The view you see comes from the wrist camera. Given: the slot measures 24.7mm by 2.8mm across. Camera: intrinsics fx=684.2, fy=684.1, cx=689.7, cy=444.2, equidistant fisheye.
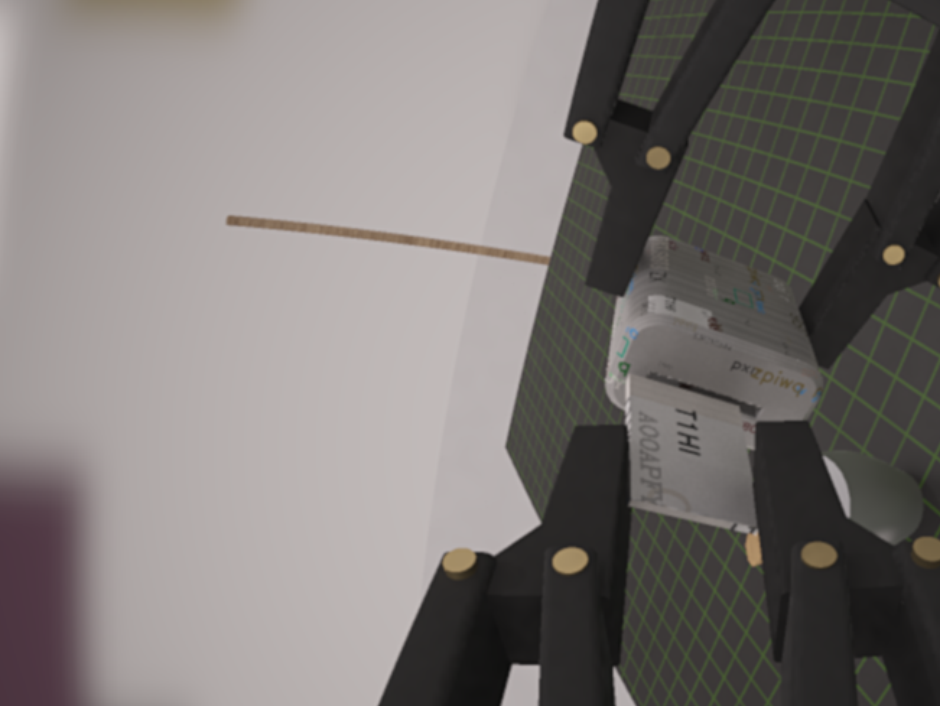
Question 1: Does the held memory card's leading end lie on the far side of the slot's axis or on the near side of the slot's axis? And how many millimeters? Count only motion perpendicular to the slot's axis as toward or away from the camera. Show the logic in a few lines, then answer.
Leading end at (683,393), slot at (704,396)
Gap along the axis ≈ 1.2 mm
Pushed straight in, it lands at (683,389)
Its miss has a component of 8.1 px to the near side
Scale that way ≈ 4.07 px/mm
Offset = 8.1 / 4.07 = 2.0 mm
Answer: 2.0 mm to the near side
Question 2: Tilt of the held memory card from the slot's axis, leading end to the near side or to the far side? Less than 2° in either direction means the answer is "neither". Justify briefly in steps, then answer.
If it were straight, the held memory card would be seen about 34° from end-on
It's seen about 41° from end-on
Its tail end leans 41 - 34 = 7° to the far side, so its leading end points to the near side
Answer: near side
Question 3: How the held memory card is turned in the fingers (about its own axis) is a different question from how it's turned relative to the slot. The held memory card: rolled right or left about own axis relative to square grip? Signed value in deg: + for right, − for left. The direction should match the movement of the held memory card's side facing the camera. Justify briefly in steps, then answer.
Across its leading end, its midline runs from (627,376) to (736,409)
Square in the fingers, that would run from (623,397) to (743,389)
So it's rolled about 26° right
Answer: 26
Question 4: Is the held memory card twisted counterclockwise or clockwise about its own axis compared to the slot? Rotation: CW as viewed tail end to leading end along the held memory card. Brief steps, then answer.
Across its leading end, its midline runs from (627,376) to (736,409)
Matched to the slot, that would run from (626,378) to (737,407)
So it's rolled about 2° clockwise
Answer: clockwise
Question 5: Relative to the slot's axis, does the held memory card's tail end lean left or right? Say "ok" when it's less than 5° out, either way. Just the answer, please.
ok
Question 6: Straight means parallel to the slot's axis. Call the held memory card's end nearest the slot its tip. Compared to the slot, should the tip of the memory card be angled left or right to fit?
Right.
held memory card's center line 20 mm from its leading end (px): (690,466)
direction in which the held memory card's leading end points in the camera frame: [-0.07, -0.70, 0.71]
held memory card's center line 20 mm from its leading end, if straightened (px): (686,457)
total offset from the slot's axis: 4.7 mm
